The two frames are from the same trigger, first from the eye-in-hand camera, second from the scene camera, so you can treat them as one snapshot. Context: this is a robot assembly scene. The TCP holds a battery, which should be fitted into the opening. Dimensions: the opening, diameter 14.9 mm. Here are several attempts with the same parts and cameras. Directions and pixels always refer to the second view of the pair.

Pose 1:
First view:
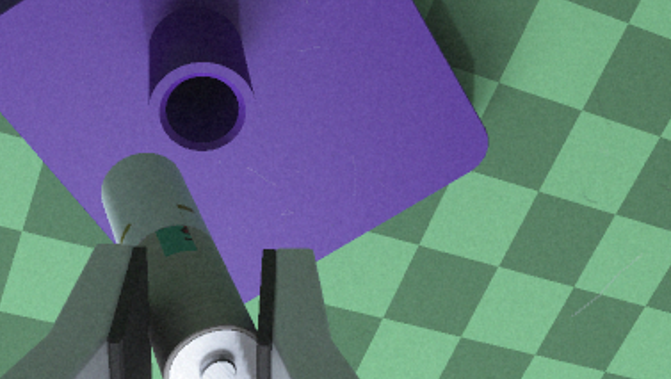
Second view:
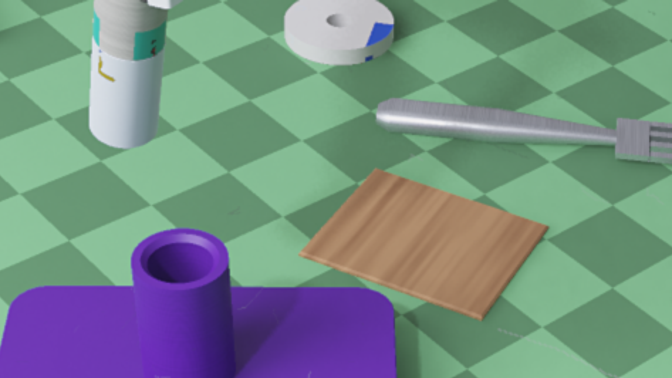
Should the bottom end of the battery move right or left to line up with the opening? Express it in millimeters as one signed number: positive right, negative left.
9.2

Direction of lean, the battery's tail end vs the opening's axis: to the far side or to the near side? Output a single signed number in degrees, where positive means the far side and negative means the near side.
-9

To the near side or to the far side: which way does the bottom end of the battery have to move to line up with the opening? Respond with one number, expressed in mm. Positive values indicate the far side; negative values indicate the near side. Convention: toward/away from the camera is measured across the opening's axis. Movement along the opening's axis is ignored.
-7.7

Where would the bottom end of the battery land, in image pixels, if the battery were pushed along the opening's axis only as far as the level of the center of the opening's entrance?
[136, 240]

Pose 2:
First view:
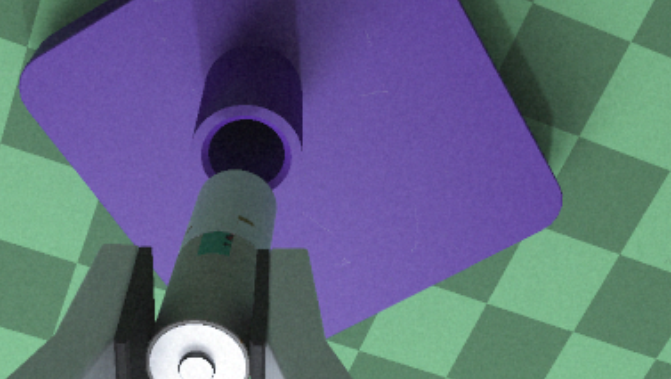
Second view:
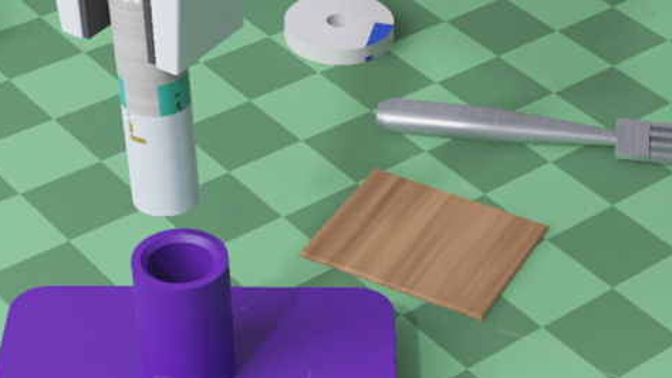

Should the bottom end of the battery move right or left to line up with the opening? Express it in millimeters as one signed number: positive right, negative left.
1.6

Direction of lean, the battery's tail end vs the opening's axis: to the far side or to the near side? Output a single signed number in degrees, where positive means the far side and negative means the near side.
4

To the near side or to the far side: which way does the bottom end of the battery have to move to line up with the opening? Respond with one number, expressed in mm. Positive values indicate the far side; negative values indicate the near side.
0.6

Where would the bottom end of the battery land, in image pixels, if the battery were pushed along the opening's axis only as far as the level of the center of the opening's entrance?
[172, 260]
